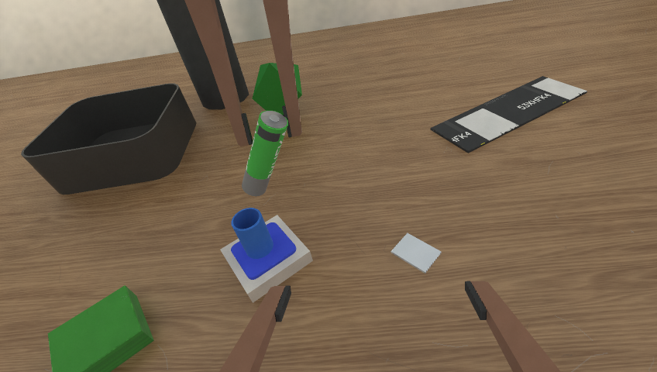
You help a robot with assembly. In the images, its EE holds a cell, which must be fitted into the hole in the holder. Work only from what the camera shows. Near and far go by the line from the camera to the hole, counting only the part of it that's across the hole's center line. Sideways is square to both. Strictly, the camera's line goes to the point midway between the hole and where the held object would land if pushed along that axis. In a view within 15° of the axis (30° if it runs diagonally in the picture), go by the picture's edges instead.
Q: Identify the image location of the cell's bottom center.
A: [254, 187]

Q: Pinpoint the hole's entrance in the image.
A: [246, 218]

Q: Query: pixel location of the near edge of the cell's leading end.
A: [256, 196]

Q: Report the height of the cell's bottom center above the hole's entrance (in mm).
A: 17.7

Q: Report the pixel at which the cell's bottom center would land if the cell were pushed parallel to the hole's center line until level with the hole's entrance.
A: [260, 203]

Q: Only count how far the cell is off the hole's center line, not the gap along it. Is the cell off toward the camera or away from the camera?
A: away from the camera

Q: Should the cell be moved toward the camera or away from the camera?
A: toward the camera

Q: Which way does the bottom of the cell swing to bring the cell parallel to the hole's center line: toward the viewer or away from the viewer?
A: Toward

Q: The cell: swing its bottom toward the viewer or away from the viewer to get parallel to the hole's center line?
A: Toward

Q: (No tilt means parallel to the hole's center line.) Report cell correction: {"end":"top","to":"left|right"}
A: {"end":"top","to":"left"}
